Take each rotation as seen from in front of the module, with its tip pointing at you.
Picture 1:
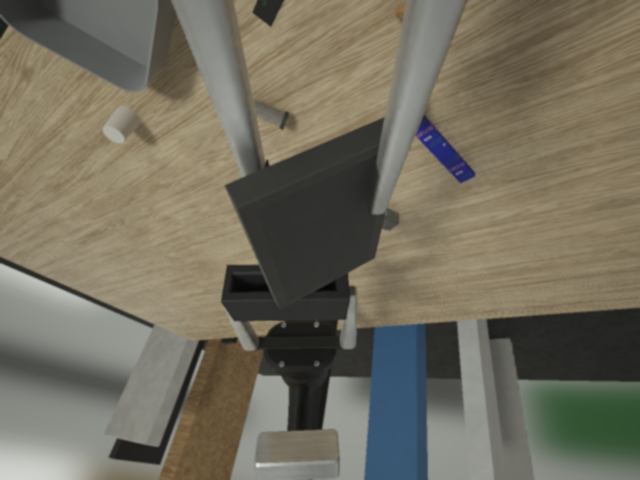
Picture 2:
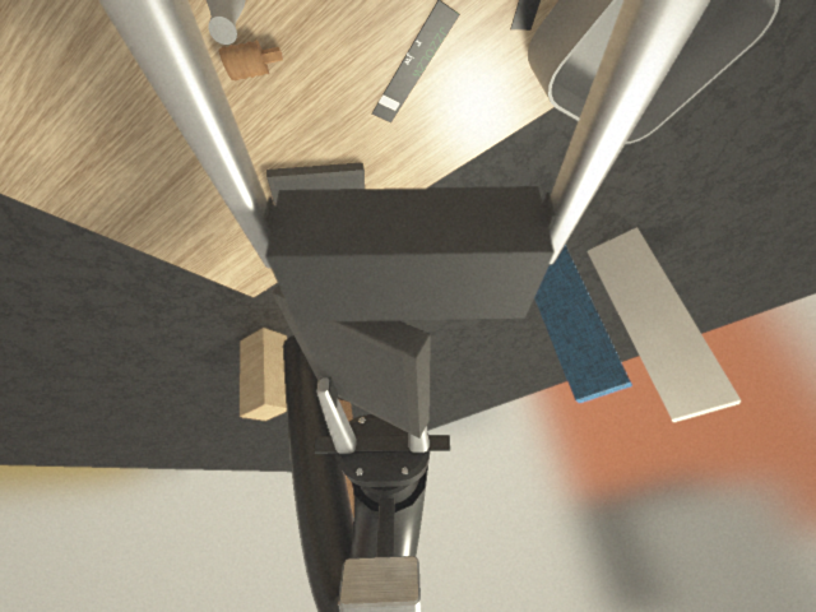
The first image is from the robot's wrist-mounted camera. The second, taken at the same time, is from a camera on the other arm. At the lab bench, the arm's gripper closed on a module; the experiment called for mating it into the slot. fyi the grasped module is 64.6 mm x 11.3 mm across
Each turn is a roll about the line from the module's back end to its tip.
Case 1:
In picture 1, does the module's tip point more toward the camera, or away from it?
away
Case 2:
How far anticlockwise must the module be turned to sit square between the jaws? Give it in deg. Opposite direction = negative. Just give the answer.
29
